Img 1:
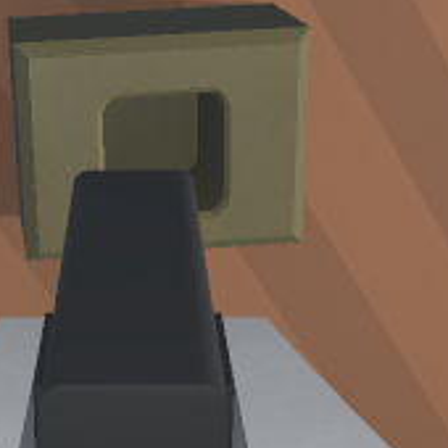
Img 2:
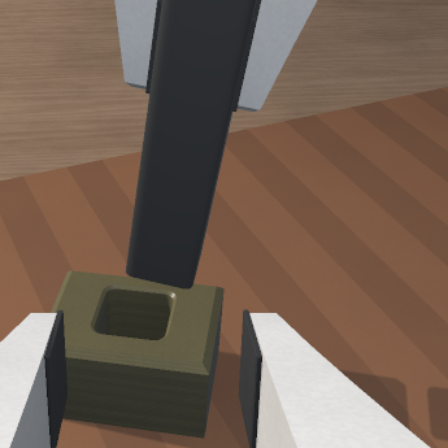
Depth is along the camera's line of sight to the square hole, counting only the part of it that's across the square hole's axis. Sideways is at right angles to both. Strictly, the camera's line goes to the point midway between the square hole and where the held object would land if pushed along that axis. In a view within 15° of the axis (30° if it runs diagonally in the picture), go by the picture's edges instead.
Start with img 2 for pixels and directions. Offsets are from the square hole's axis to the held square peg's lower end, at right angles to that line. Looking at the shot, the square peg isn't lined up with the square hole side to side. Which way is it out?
Right
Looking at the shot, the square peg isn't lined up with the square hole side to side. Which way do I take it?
Left
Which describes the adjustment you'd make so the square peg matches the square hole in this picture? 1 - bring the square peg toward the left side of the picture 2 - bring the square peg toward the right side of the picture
1
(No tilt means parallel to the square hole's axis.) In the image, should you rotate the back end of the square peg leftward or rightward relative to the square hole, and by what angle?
Leftward, 7°
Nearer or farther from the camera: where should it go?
nearer
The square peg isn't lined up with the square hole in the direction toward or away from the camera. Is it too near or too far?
Too far
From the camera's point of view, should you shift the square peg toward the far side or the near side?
The near side
